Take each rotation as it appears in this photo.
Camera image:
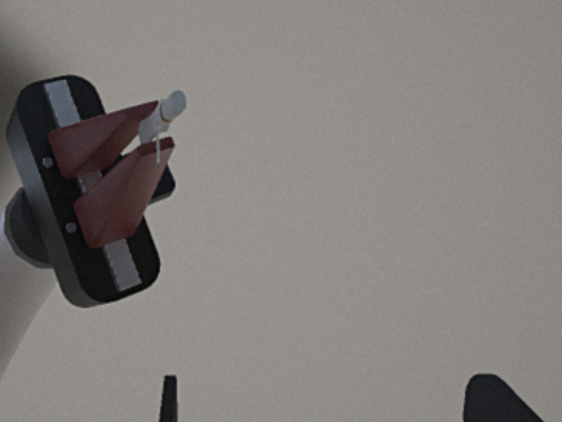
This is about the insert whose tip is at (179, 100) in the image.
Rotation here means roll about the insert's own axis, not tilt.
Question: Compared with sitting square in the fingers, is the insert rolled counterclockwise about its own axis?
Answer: No
